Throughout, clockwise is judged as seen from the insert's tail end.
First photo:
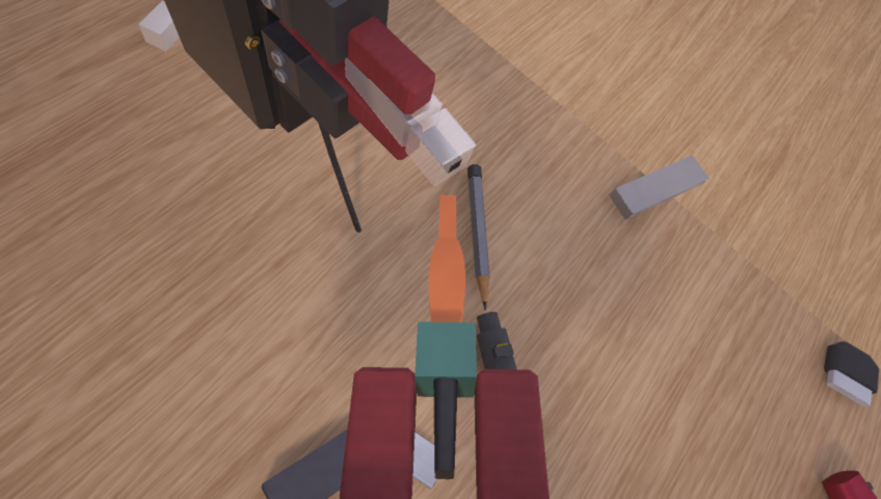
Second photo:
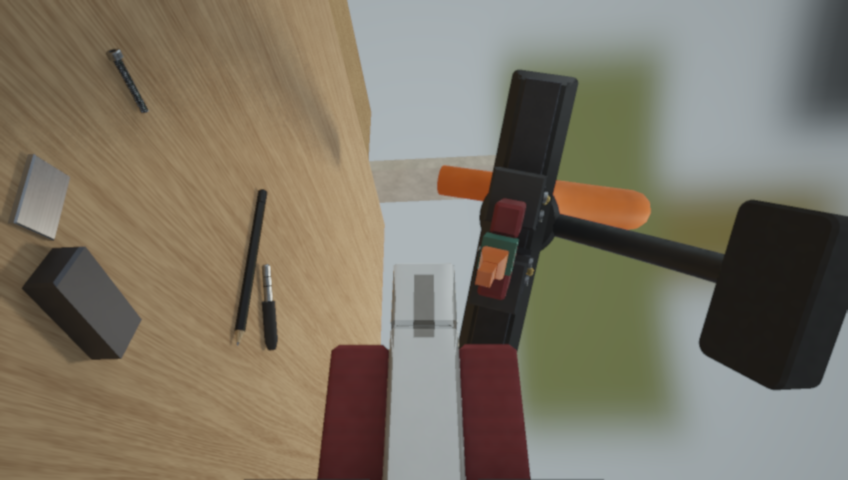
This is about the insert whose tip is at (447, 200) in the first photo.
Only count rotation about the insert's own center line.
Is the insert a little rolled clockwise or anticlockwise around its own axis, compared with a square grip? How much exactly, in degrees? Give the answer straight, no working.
0°
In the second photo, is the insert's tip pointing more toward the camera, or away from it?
Toward
